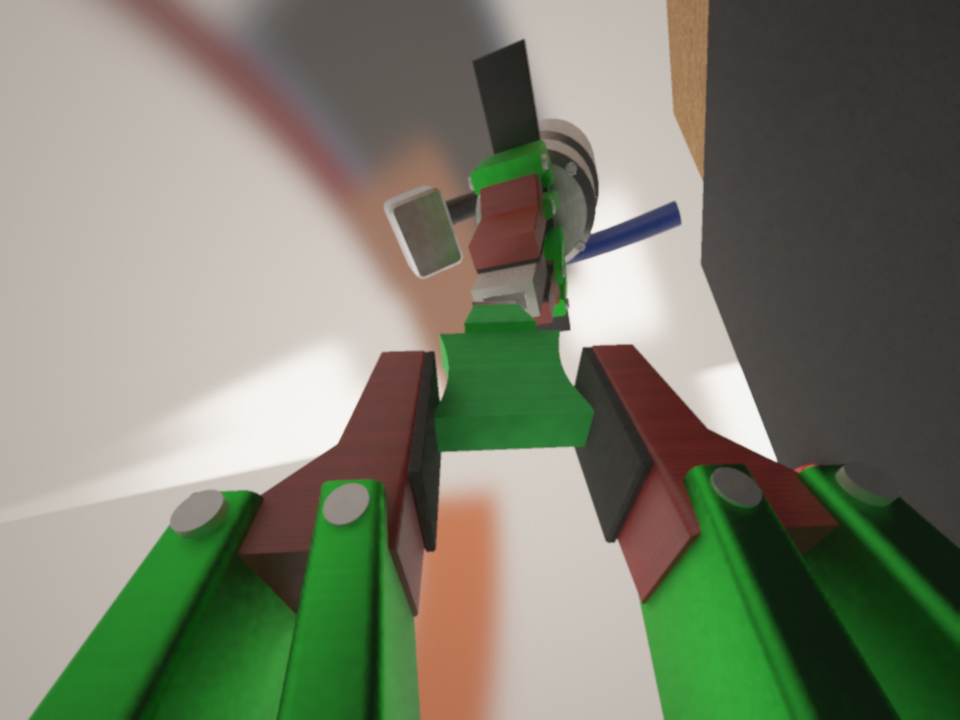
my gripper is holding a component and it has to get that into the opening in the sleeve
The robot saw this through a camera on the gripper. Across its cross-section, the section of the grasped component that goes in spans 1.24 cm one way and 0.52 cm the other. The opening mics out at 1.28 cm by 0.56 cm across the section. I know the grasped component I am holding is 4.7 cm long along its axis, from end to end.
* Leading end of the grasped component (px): [493, 308]
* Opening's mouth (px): [505, 303]
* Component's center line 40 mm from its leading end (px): [508, 405]
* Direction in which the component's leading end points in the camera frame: [-0.04, -0.60, 0.80]
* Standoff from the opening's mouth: 5.6 mm
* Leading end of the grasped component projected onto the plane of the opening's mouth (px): [496, 299]
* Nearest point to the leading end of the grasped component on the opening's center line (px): [502, 313]

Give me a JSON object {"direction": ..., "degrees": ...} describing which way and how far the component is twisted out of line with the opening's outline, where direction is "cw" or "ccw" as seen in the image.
{"direction": "cw", "degrees": 16}

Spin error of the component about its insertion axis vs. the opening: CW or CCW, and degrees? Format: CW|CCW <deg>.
CW 16

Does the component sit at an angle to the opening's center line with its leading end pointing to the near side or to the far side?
Far side

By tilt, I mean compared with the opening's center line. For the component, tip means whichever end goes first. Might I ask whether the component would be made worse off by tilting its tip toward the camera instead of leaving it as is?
No

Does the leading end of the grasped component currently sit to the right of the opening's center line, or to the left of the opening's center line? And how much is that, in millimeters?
Left, 2.9 mm

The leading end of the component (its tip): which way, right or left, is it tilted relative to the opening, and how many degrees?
Left, 14°

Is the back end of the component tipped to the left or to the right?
right
